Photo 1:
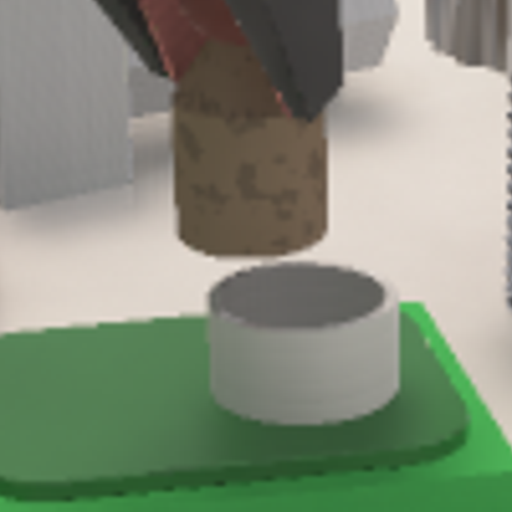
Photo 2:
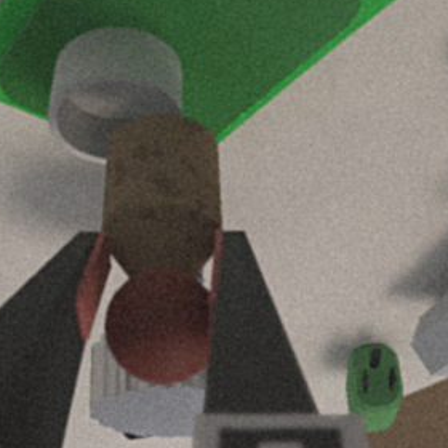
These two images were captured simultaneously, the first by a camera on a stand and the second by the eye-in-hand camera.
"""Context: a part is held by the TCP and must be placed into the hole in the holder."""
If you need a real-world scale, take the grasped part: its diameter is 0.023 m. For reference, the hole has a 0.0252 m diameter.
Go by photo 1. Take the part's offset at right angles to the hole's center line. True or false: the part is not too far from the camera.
False
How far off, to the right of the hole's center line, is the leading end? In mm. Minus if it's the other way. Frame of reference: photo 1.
-7.3
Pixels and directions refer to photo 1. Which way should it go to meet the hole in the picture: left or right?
Right
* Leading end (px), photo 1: (252, 233)
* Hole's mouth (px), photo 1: (302, 295)
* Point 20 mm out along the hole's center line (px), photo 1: (299, 168)
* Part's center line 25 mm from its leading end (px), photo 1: (247, 73)
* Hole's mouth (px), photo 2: (114, 123)
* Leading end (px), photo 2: (162, 149)
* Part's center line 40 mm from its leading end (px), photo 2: (162, 327)
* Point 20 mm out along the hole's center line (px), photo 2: (109, 200)
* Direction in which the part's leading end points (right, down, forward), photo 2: [-0.07, -0.86, 0.50]
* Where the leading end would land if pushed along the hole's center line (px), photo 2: (163, 122)
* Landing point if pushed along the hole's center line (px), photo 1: (253, 278)
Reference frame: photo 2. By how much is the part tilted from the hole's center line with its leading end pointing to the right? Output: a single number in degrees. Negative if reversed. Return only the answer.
0
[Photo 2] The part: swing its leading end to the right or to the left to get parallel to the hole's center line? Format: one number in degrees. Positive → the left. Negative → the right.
0
